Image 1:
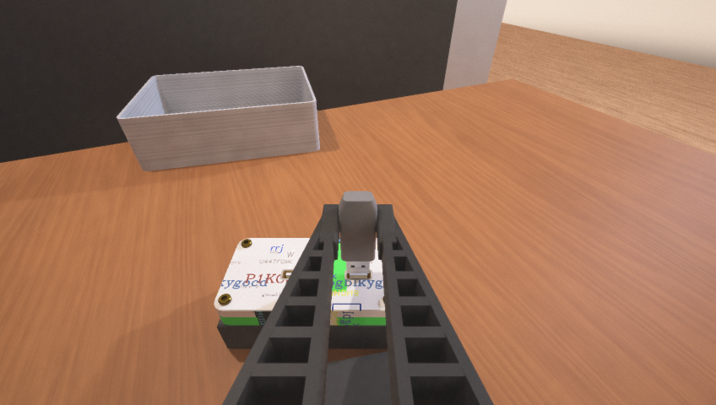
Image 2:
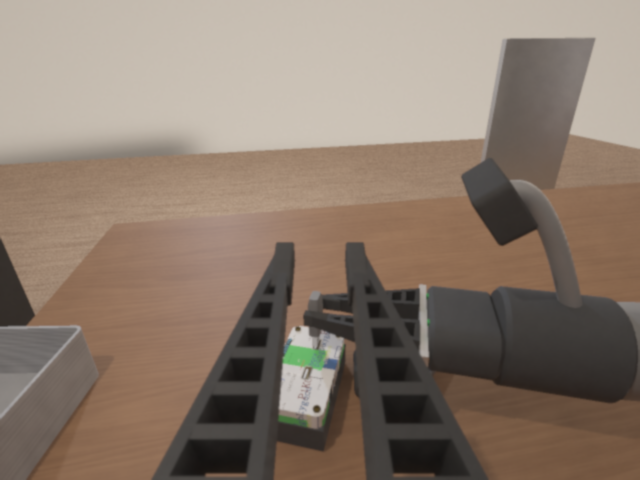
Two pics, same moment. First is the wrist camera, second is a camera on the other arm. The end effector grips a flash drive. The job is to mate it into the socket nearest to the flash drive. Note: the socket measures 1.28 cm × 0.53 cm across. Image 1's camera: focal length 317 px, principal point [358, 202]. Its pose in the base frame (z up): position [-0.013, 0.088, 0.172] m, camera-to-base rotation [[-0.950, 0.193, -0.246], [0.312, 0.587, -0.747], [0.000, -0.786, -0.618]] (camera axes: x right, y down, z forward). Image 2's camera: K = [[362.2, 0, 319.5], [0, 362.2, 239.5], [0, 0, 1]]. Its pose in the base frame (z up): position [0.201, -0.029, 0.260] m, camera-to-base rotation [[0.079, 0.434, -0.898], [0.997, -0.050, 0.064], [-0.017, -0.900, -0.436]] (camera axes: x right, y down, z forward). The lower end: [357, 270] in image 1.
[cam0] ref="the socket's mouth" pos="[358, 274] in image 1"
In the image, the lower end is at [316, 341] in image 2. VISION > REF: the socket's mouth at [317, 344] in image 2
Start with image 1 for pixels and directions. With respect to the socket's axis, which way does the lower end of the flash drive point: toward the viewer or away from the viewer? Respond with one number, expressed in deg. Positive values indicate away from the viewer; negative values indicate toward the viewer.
0
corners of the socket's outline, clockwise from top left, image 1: [346, 270], [370, 270], [370, 278], [346, 278]
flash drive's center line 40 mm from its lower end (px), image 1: [357, 212]
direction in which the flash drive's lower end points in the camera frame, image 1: [0.00, 0.79, 0.62]
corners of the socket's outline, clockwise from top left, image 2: [316, 338], [321, 339], [318, 349], [312, 348]
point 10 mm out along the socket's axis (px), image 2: [316, 335]
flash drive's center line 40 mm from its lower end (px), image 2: [315, 304]
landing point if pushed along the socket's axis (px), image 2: [316, 344]
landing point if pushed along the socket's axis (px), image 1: [357, 273]
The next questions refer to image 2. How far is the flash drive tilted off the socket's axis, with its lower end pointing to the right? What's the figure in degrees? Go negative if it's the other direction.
0
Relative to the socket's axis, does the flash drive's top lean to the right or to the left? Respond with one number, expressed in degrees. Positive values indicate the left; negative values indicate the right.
0
